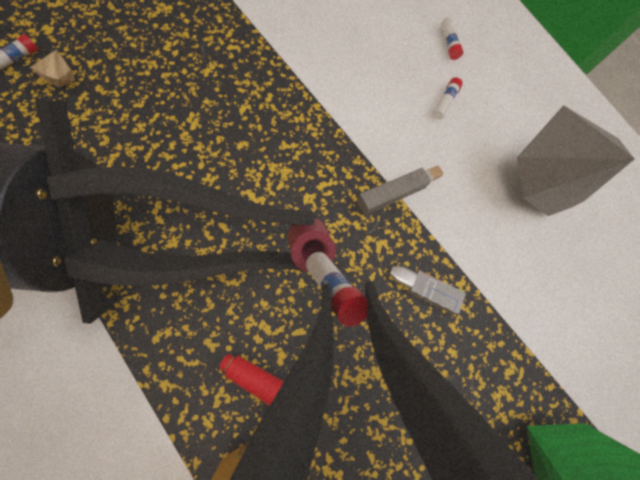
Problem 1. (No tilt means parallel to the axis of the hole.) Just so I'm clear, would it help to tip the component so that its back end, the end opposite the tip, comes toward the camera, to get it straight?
Yes
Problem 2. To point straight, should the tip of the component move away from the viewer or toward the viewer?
away
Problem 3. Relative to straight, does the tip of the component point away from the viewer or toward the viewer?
toward
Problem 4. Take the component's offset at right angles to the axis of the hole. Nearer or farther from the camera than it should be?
farther
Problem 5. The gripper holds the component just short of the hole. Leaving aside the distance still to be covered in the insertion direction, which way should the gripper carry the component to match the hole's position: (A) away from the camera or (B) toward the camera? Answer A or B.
B
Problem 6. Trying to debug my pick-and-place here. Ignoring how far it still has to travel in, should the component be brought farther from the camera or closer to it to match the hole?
Closer
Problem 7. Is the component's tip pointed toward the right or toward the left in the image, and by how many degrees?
Toward the left, 9.0°
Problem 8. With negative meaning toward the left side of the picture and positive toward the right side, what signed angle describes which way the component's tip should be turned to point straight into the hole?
+9.0°
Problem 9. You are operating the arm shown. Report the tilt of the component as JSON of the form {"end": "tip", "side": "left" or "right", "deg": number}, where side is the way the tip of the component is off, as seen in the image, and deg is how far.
{"end": "tip", "side": "left", "deg": 9.0}
